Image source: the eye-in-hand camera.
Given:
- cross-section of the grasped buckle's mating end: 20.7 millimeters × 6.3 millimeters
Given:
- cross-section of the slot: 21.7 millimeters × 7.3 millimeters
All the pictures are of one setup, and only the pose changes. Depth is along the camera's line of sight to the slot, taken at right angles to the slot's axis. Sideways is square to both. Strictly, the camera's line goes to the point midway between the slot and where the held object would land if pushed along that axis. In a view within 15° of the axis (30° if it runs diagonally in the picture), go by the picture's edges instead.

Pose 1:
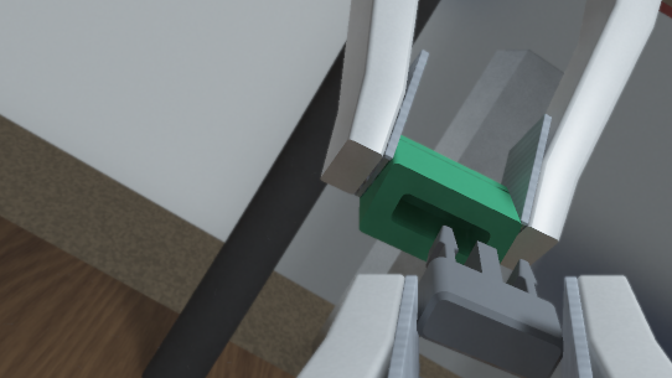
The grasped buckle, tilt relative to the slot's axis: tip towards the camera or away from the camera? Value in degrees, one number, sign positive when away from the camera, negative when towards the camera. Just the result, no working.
-1
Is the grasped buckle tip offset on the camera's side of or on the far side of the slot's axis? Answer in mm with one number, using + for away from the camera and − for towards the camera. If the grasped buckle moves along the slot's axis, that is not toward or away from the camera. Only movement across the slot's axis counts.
-2.3
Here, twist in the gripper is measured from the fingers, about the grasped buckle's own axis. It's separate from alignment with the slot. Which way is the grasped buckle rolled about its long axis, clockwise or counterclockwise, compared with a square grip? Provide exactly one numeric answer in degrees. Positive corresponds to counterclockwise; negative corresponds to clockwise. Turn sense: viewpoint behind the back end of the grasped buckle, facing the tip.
-27
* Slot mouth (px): (441, 226)
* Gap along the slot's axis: 24.5 mm

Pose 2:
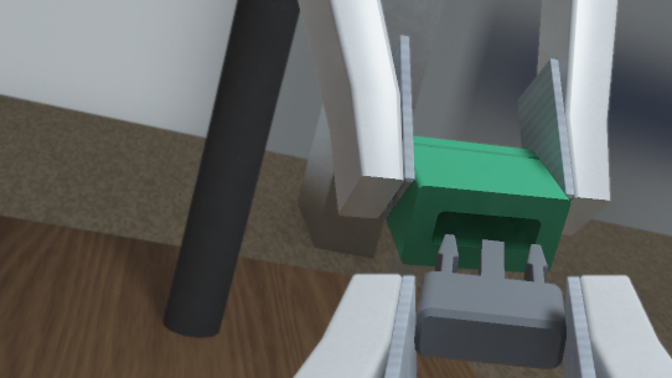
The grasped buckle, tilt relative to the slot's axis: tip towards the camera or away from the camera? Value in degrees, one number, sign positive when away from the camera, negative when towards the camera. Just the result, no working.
12
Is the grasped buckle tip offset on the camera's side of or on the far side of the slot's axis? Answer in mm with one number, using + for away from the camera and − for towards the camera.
1.7
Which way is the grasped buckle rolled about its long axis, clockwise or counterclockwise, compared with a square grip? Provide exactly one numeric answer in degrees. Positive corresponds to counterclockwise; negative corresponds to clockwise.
-7
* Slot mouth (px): (487, 231)
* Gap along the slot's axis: 4.8 mm

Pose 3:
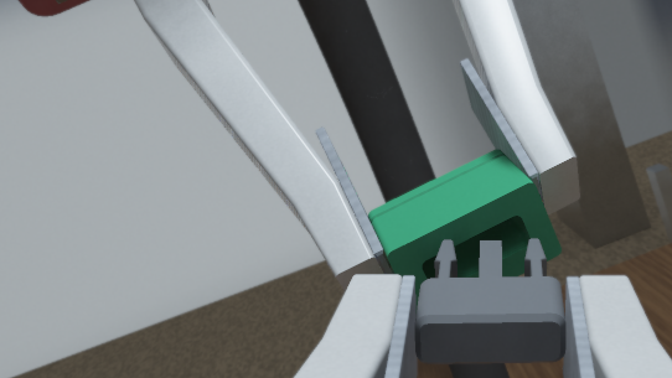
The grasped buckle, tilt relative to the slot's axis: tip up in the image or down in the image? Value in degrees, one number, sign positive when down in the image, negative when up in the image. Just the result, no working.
-3
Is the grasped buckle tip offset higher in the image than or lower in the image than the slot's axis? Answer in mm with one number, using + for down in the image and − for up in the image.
-1.0
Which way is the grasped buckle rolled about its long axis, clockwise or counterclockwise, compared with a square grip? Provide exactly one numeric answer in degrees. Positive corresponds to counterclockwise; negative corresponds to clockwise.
1
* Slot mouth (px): (477, 253)
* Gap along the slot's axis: 3.2 mm

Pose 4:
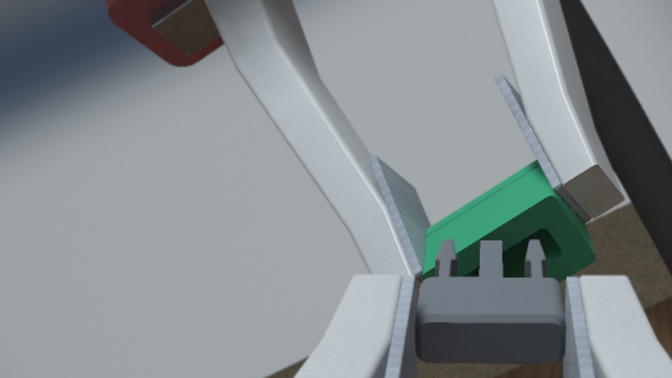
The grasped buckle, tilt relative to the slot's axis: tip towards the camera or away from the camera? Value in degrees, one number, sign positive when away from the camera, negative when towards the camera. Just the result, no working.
-2
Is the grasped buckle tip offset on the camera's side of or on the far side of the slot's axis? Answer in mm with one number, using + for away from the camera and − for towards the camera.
-6.9
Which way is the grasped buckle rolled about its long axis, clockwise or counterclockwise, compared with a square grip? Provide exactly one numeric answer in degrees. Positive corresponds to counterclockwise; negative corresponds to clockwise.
0
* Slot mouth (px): (509, 267)
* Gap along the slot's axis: 7.5 mm

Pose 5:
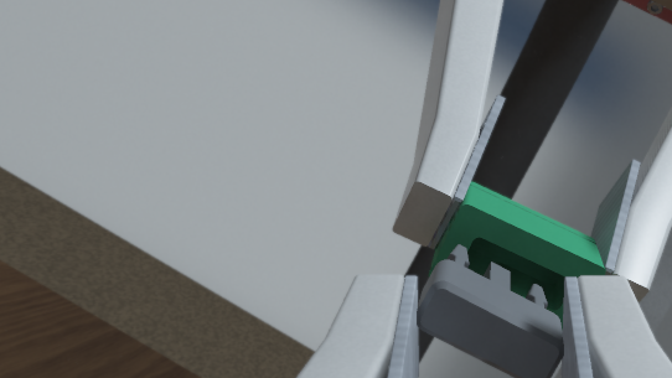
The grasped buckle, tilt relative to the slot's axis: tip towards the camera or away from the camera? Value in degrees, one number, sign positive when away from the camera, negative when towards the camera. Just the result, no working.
0
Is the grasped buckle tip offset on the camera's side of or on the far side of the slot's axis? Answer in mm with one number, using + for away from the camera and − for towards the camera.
-0.5
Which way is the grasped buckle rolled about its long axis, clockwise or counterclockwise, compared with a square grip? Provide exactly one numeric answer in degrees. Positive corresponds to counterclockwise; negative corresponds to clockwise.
-28
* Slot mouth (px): (517, 274)
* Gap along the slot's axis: 5.6 mm
